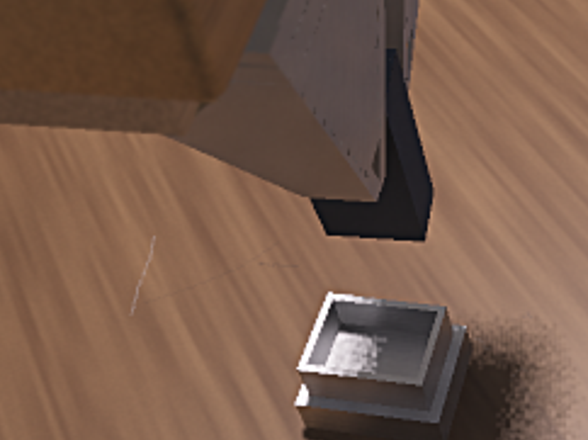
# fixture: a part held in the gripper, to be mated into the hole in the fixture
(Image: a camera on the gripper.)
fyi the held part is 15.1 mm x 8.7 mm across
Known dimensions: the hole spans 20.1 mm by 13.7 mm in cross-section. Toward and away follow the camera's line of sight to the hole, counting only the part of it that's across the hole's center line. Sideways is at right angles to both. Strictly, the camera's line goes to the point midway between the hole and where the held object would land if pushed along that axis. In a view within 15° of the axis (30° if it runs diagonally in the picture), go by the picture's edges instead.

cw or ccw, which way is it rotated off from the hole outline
ccw

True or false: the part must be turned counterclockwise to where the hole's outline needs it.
False

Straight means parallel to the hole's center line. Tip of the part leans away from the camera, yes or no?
Yes

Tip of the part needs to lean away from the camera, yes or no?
No

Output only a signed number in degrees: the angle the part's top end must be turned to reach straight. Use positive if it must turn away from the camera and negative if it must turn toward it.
12

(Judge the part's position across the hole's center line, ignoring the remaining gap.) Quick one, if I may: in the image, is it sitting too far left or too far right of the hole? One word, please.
right

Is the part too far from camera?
No
